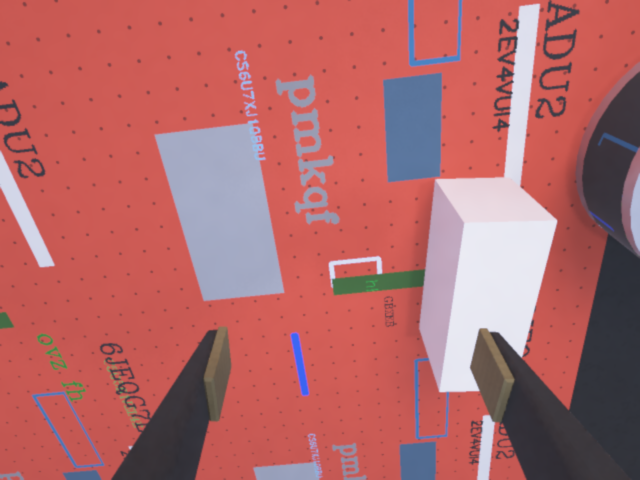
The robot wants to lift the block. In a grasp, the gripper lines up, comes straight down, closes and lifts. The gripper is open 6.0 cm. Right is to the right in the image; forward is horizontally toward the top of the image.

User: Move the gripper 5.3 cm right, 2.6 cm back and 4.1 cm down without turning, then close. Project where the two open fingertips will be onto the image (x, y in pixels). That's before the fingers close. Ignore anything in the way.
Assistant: [404, 322] and [571, 323]

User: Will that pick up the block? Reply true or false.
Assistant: false
